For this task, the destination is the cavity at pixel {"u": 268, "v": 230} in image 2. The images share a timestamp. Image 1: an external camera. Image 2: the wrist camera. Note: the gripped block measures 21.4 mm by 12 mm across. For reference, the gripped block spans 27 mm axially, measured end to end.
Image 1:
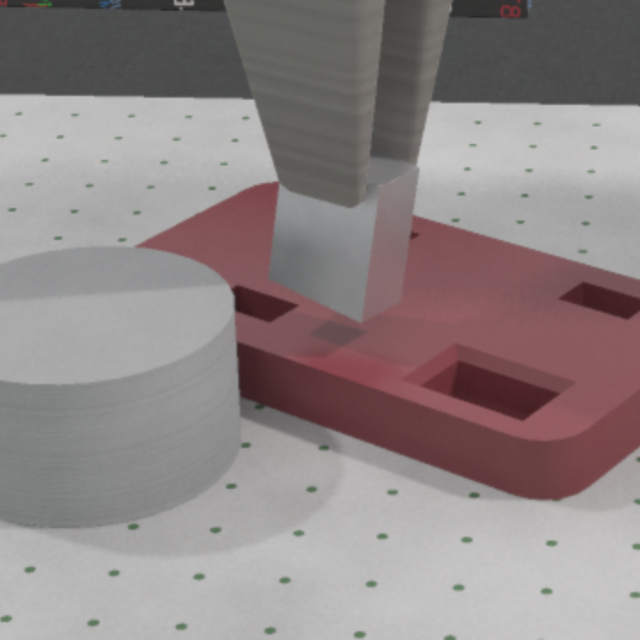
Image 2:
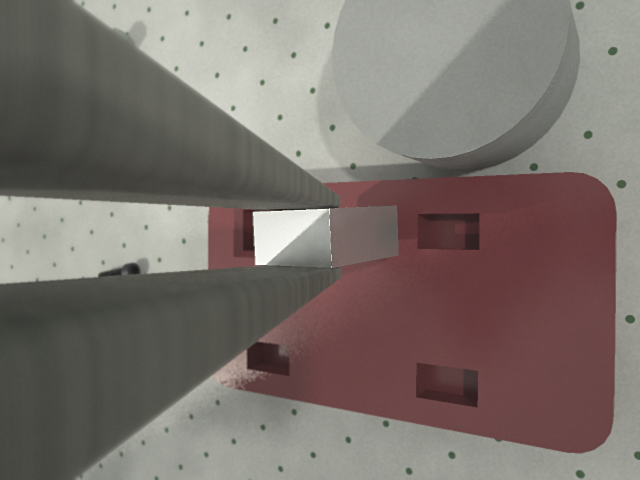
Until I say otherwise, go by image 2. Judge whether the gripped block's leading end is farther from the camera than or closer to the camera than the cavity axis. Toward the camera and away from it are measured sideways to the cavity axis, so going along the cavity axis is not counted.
closer

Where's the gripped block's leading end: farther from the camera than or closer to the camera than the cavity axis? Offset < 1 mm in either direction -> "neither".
closer

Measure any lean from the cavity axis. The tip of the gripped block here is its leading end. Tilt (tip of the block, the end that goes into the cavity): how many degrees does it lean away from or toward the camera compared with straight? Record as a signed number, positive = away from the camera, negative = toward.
-8°

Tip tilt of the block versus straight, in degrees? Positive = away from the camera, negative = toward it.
-8°

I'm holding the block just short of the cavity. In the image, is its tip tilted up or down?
Up

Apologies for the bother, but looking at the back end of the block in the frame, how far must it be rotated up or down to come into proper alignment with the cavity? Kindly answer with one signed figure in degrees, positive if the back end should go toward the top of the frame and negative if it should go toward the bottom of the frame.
+4°
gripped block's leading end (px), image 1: (334, 290)
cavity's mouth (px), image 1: (488, 380)
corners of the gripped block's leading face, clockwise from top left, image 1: (268, 279), (308, 258), (400, 301), (361, 323)
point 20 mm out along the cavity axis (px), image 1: (486, 277)
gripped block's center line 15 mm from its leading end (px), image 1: (343, 216)
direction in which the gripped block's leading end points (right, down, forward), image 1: [-0.13, 0.93, 0.35]
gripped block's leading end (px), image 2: (360, 230)
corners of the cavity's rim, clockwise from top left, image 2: (239, 209), (300, 208), (299, 252), (238, 250)
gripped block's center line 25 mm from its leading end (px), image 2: (296, 237)
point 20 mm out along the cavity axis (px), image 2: (224, 229)
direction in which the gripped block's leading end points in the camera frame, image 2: [0.62, -0.07, 0.79]
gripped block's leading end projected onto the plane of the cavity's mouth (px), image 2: (373, 231)
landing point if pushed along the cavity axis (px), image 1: (335, 330)

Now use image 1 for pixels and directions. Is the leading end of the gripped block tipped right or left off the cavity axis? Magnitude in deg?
left, 9°

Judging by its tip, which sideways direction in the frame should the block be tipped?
Right
